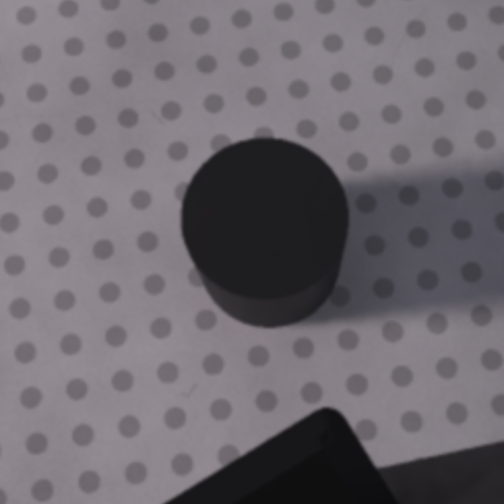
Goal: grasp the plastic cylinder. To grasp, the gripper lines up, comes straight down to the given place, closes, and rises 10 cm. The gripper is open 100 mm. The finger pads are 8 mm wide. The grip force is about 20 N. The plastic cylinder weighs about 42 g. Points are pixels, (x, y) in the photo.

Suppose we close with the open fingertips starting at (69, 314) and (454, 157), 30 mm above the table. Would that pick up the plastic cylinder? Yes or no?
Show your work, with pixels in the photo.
Way in: clear.
The fingers overlap it by 8 mm from their tips.
Width at the pads: 38 mm
Once gripped, the pads press on it head-on.
Weight: about 42 g
Center of mass: (267, 239), 2 mm horizontally from the middle of where it's gripped
The pads can hold that.
Answer: Yes
